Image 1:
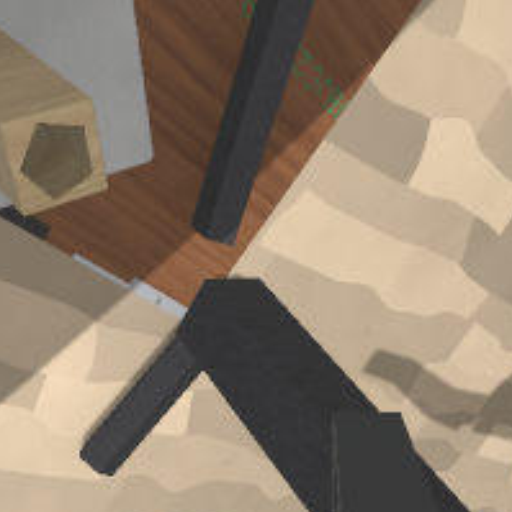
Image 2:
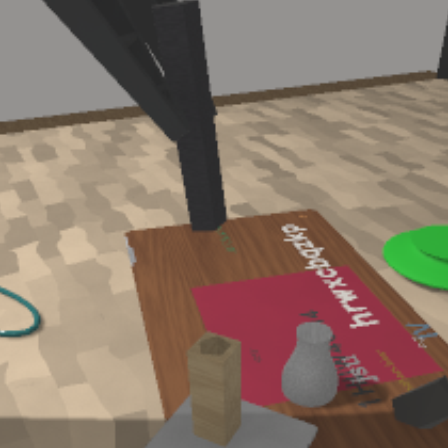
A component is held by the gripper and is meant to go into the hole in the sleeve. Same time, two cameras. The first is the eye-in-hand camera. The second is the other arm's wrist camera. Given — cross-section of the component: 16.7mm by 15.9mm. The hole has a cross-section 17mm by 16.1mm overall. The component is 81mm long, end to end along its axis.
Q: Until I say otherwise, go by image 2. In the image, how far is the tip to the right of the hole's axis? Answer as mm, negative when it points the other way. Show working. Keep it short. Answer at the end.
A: Tip at (207, 224), hole at (214, 345)
Gap along the axis ≈ 67.1 mm
Pushed straight in, it lands at (212, 347)
Its miss has a component of 1.4 px to the left
Scale that way ≈ 1.97 px/mm
Offset = 1.4 / 1.97 = 0.7 mm
Answer: -0.7
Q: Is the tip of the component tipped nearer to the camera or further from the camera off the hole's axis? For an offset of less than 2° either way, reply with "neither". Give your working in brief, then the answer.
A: If it were straight, the component would be seen about 66° from end-on
It's seen about 65° from end-on
Its back end leans 66 - 65 = 1° nearer to the camera, so its tip points further from the camera
Answer: neither
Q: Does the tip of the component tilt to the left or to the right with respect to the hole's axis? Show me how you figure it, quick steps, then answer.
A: Tip at (207, 224)
50 mm back along its center line: (188, 100)
If it were straight, that would be at (201, 99)
The difference has a component of 13.6 px to the left
At about 2.68 px/mm, that's 13.6 / 2.68 = 5.1 mm
Its back end leans asin(5.1 / 50) = 6° that way, so its tip points to the right
Answer: Right
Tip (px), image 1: (221, 314)
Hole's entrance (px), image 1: (58, 159)
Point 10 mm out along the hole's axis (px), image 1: (77, 177)
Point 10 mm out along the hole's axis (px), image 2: (213, 330)
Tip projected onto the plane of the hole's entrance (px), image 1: (59, 166)
